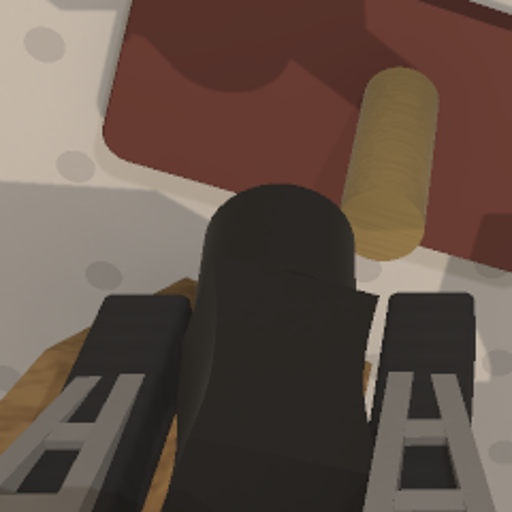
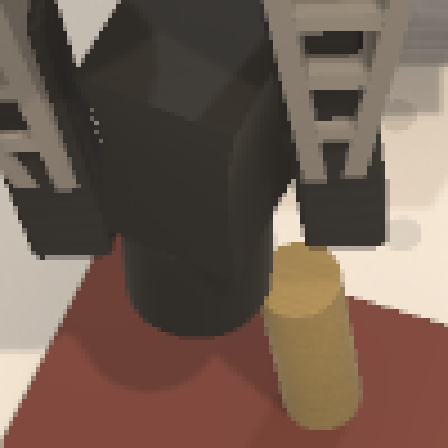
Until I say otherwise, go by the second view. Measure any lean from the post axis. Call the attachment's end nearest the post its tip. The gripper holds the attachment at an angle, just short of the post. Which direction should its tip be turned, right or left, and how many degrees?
Right, 7.0 degrees
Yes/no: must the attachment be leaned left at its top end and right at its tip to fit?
yes
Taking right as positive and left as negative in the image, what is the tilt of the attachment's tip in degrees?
-7.0°
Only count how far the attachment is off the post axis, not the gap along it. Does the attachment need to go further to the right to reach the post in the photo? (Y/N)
Y
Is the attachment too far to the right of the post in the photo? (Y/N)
N
